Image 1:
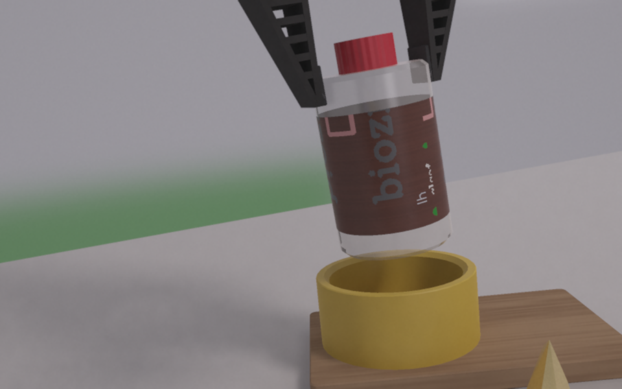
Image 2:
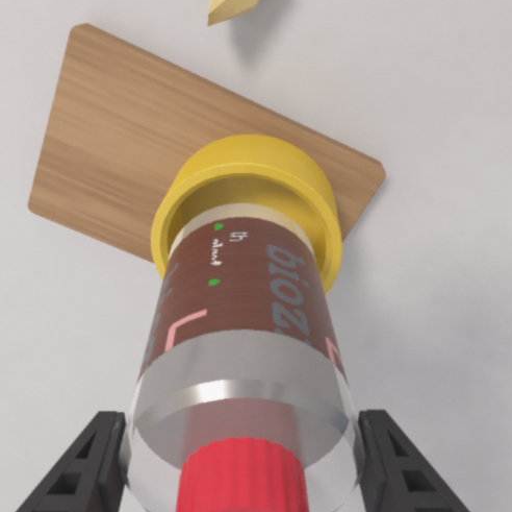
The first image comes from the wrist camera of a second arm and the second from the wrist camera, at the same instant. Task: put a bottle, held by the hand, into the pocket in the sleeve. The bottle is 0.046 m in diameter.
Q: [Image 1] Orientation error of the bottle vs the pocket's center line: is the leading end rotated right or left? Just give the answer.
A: Right

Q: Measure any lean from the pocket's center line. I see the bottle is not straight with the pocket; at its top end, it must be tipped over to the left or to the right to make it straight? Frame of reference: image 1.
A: It must be tipped to the right.

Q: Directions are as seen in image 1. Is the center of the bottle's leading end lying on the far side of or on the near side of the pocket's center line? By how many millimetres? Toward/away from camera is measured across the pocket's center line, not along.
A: Near side, 2.7 mm

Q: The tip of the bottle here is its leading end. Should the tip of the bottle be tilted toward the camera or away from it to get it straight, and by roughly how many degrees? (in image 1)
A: Toward the camera, 3°

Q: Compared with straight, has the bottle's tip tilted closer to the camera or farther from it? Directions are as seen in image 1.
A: Farther from the camera.
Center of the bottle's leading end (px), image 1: (396, 242)
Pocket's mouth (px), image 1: (394, 269)
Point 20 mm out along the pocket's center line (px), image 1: (391, 222)
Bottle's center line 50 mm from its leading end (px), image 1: (376, 122)
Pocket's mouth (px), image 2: (245, 253)
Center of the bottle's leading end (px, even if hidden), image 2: (241, 265)
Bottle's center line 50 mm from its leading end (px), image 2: (242, 389)
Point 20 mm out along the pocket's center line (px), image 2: (239, 288)
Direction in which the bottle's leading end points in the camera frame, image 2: [-0.01, -0.46, 0.89]
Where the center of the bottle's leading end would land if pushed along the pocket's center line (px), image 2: (245, 245)
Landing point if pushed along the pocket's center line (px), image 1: (398, 271)
